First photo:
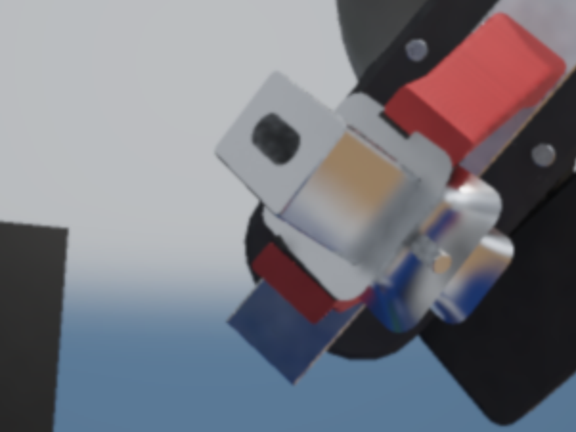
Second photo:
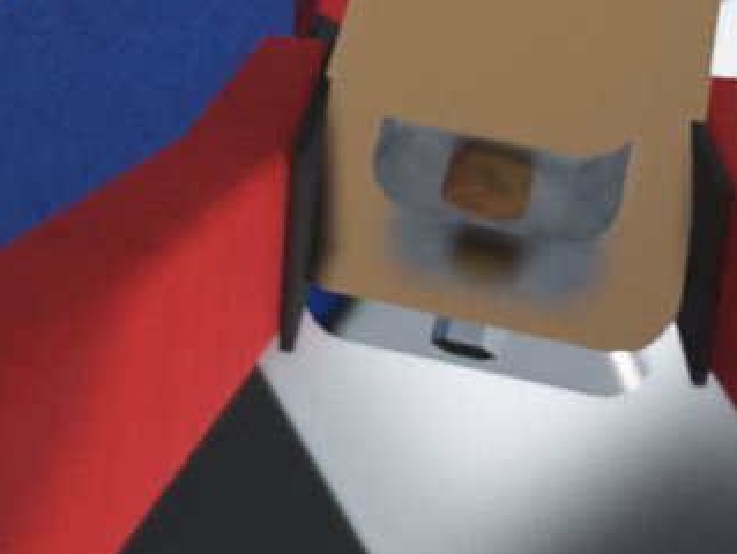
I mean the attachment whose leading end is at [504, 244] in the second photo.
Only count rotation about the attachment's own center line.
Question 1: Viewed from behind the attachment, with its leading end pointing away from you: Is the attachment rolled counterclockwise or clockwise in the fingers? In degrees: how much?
clockwise, 8 degrees

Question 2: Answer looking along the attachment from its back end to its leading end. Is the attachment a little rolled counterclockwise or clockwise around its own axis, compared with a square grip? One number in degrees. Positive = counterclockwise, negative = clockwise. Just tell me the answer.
-8

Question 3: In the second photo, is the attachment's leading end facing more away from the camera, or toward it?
away

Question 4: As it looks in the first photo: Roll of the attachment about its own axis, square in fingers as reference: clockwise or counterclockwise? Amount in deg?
counterclockwise, 8 degrees
